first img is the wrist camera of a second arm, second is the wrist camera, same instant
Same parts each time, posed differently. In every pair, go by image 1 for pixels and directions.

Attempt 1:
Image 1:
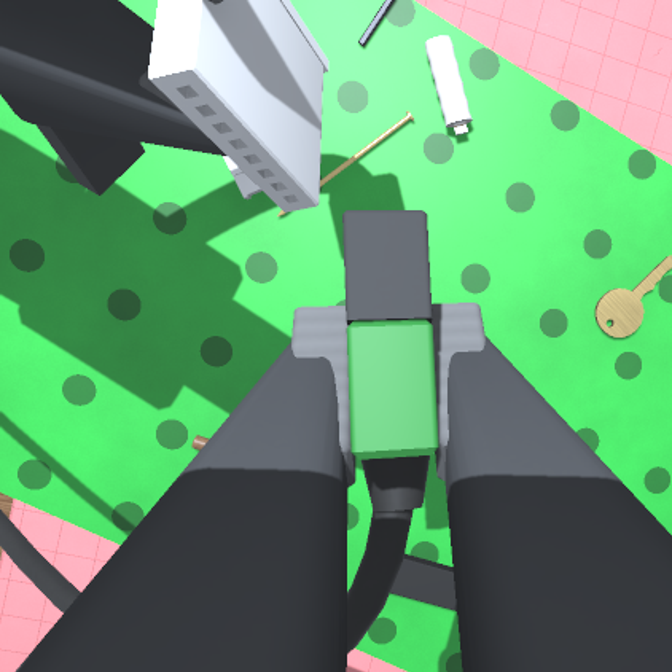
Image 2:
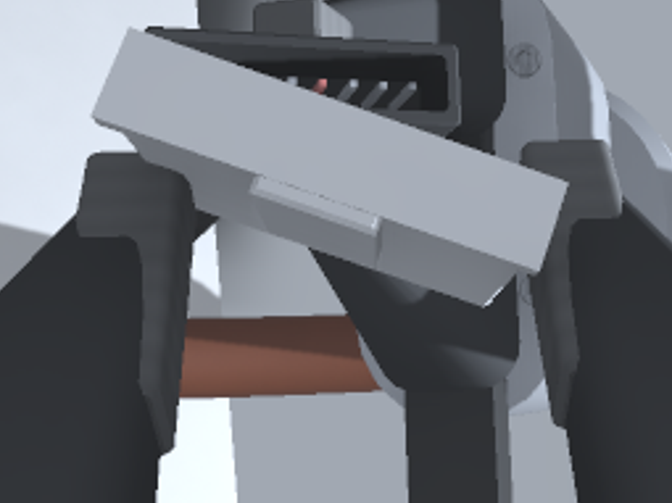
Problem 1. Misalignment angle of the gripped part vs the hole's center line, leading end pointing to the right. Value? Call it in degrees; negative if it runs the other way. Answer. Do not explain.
-3
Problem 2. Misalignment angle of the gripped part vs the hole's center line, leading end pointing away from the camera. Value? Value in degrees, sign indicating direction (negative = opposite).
-12
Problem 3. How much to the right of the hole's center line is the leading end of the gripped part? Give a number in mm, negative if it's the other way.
-16.2
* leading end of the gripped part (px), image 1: (245, 151)
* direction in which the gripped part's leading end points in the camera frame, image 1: [0.07, 0.94, -0.33]

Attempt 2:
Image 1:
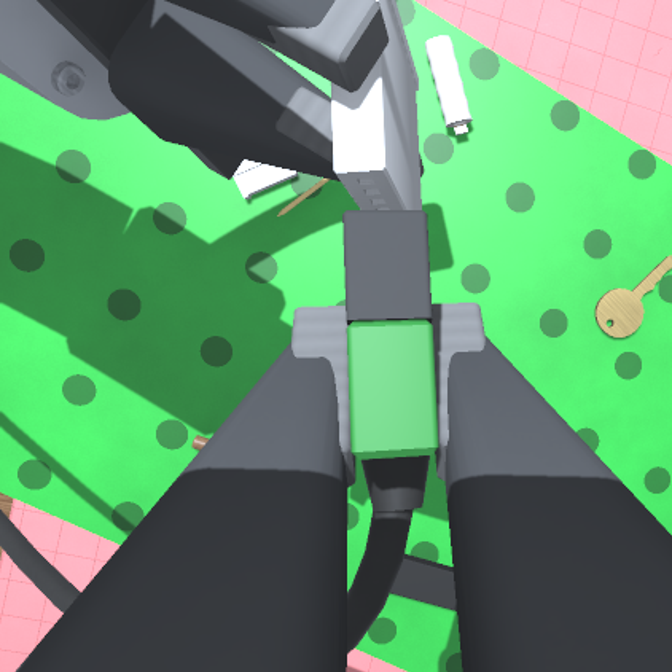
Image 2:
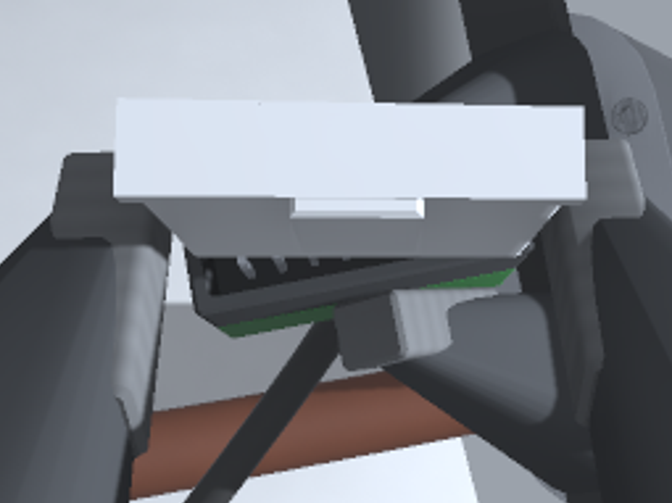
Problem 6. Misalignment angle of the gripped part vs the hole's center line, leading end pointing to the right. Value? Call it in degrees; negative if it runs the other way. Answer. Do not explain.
0
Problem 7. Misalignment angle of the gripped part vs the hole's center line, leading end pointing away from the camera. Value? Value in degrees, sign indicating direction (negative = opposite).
0
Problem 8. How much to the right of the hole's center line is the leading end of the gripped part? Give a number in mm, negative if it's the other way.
0.1
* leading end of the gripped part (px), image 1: (385, 214)
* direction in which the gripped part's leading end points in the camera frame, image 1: [0.06, 0.99, -0.11]

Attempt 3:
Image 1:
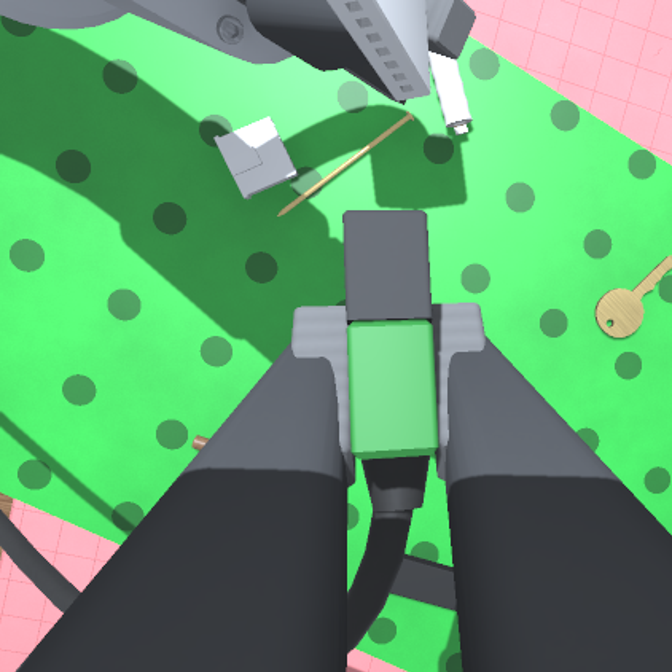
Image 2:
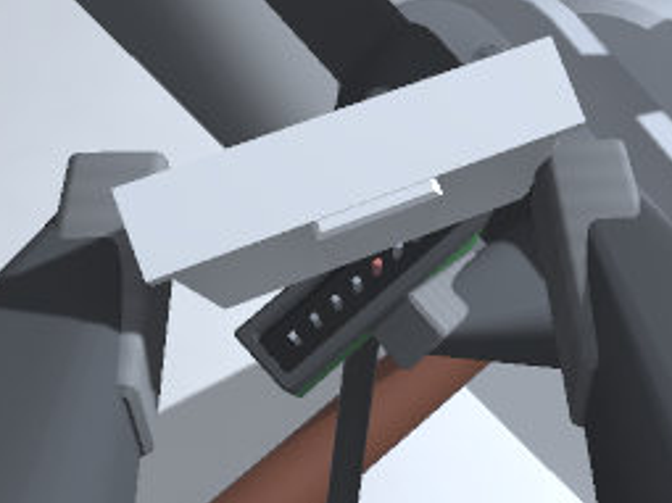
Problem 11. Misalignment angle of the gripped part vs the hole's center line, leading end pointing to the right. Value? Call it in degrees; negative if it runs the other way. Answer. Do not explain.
0
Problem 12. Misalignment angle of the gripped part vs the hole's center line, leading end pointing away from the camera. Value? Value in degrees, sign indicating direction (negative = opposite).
-2
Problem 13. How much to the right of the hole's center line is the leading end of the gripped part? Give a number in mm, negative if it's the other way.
0.1
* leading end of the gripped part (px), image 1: (378, 44)
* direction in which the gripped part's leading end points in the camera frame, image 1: [0.07, 0.99, -0.14]

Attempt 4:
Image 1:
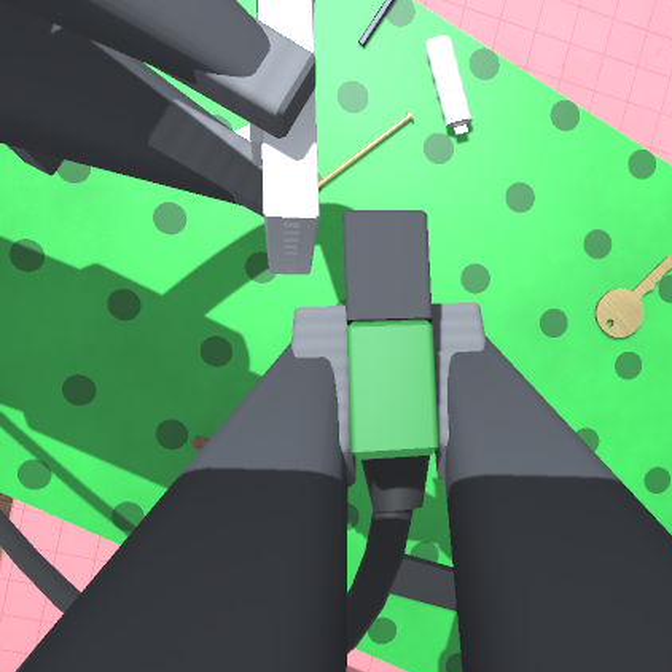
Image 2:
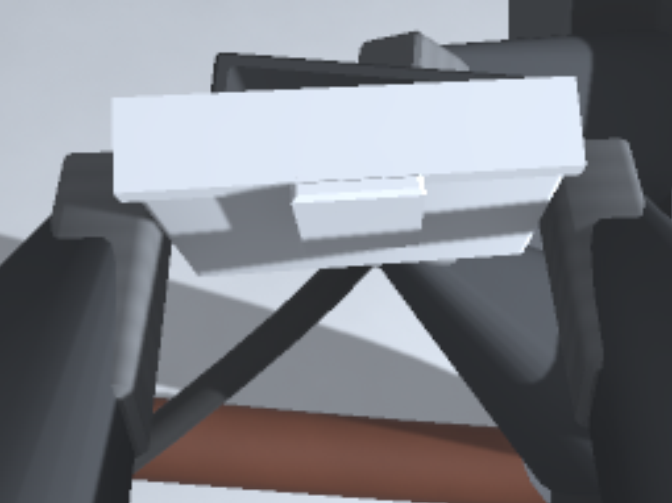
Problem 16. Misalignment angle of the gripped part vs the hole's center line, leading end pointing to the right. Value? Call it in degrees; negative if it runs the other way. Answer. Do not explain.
0
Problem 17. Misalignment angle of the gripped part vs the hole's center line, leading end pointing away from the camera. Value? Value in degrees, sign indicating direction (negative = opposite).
2
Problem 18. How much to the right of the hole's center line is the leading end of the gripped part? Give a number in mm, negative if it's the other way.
-11.4
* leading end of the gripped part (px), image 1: (290, 250)
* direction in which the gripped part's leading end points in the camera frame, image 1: [0.05, 1.00, -0.07]

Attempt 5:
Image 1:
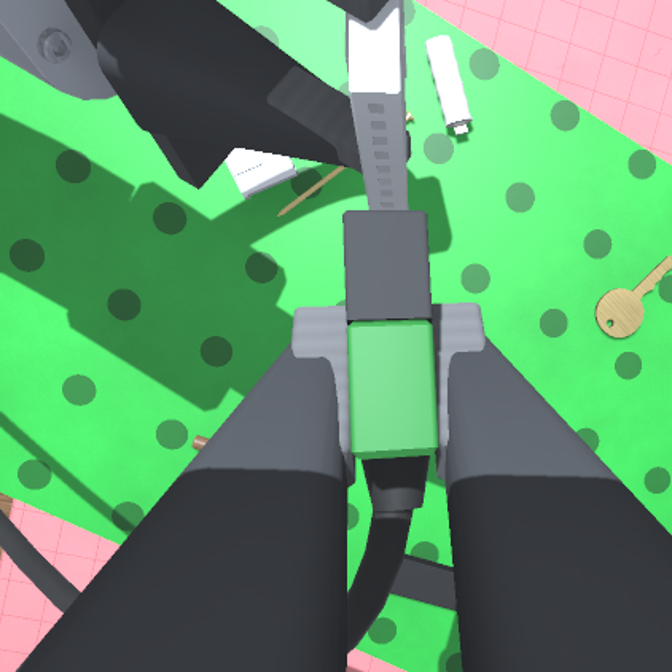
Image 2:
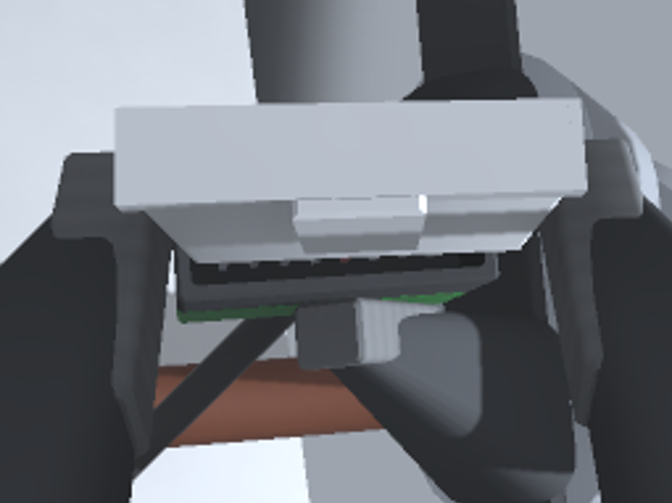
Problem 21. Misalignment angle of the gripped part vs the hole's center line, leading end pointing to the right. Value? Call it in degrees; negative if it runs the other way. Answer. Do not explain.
-2
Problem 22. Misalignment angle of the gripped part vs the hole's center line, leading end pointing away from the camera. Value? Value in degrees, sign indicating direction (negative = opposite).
-9
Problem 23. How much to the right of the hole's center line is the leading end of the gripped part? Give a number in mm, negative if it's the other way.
0.0
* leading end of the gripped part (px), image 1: (382, 162)
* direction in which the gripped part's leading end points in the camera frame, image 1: [0.06, 0.96, -0.27]

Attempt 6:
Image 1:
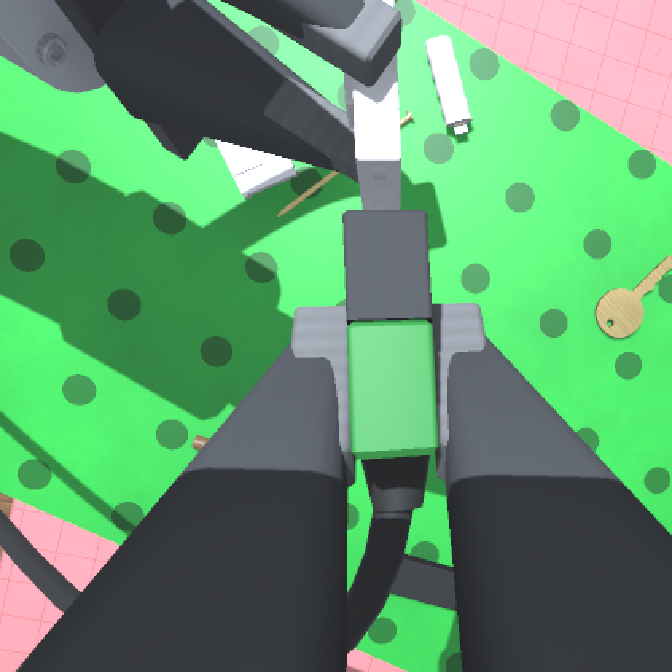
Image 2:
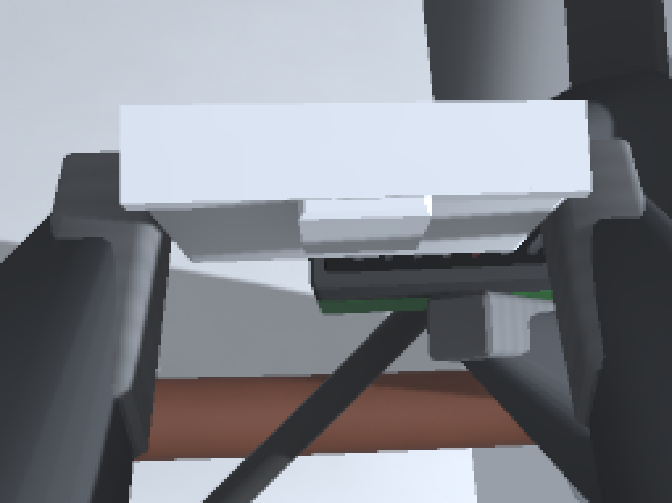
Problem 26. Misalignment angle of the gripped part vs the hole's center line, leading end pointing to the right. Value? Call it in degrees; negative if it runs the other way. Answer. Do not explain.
0
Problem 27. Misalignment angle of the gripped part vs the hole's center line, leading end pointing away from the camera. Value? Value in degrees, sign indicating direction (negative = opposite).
2
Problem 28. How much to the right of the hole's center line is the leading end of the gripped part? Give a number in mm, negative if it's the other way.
-0.5
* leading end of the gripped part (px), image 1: (381, 197)
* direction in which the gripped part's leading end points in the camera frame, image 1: [0.06, 0.99, -0.09]
